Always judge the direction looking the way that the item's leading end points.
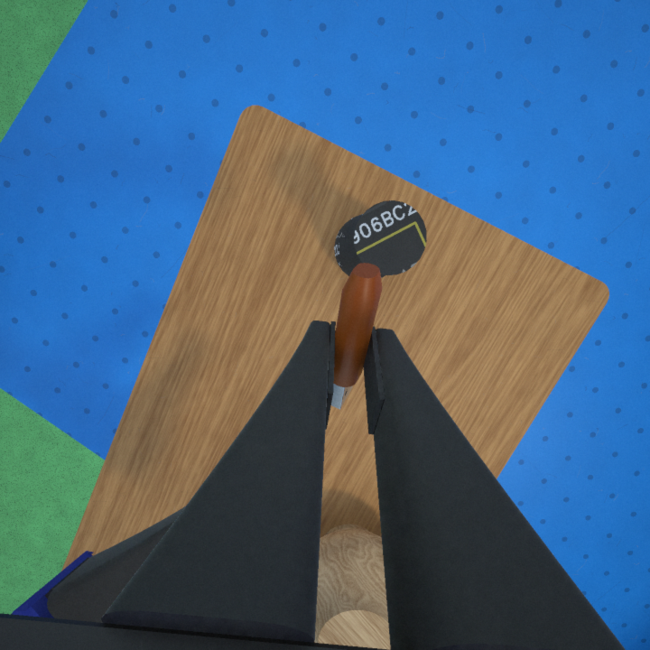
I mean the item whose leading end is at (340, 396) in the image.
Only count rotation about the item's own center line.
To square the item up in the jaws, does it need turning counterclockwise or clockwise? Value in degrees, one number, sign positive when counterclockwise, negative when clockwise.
+23
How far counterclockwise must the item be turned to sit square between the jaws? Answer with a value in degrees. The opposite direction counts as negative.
+23
